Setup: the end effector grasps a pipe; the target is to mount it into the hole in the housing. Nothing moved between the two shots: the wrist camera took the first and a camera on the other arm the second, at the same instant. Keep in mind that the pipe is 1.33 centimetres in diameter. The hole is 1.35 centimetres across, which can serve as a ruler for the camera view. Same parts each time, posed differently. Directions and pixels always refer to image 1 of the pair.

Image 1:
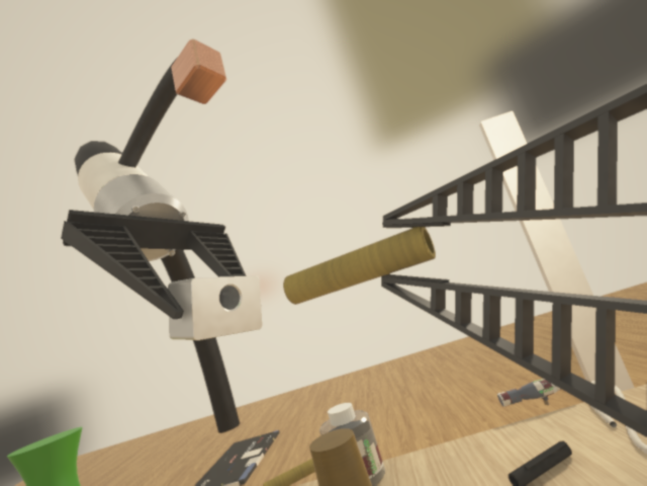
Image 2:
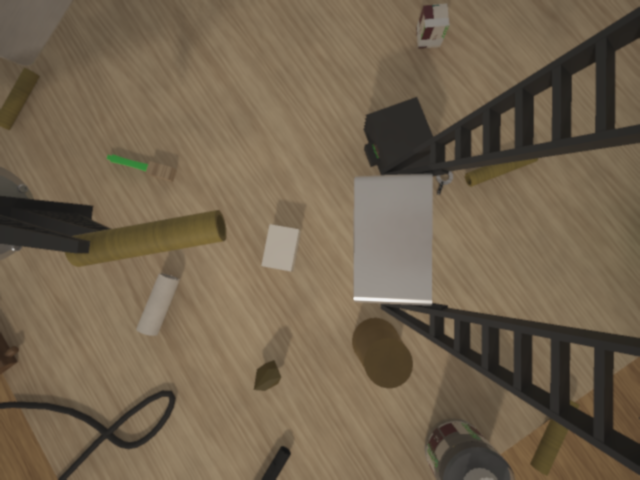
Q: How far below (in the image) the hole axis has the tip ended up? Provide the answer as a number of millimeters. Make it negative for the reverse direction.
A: -0.6

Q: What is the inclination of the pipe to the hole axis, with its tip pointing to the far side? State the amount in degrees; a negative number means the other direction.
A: -10.6
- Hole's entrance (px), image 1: (230, 297)
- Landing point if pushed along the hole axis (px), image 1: (220, 297)

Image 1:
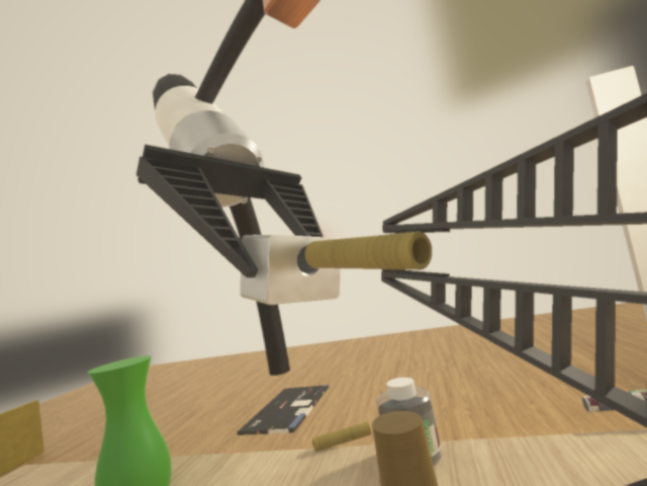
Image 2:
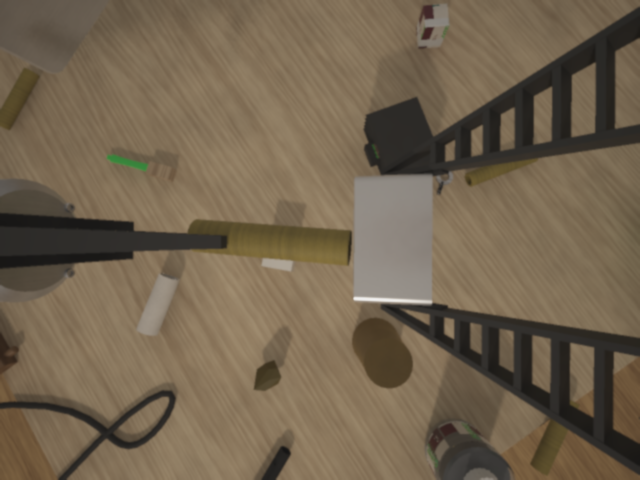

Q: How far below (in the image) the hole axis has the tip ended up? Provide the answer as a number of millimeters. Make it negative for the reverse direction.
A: -3.0

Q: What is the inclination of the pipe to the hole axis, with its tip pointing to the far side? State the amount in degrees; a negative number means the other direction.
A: +4.3
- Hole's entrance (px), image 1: (309, 260)
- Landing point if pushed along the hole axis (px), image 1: (313, 254)

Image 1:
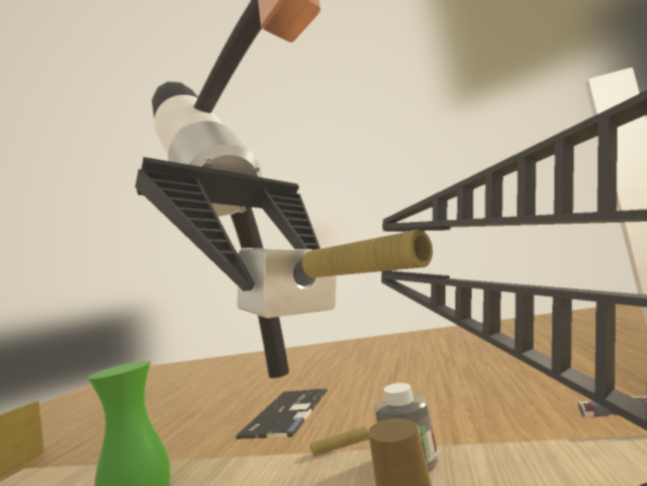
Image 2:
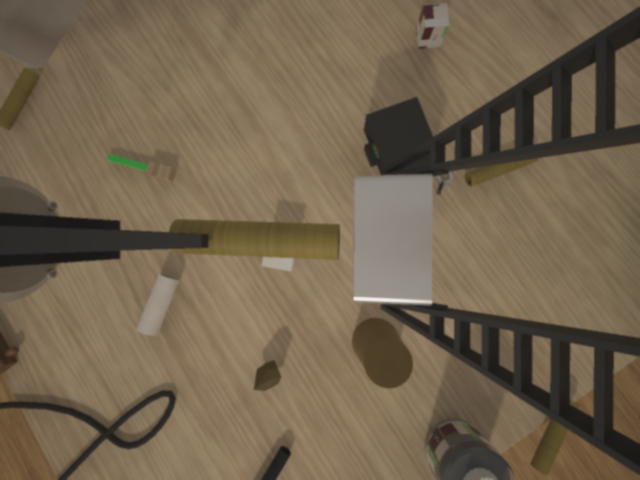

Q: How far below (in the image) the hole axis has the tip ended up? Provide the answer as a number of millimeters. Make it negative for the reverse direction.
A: -4.8

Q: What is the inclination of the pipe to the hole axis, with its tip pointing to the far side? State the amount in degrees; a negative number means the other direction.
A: +2.5
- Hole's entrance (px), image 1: (305, 273)
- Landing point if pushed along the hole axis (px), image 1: (305, 263)
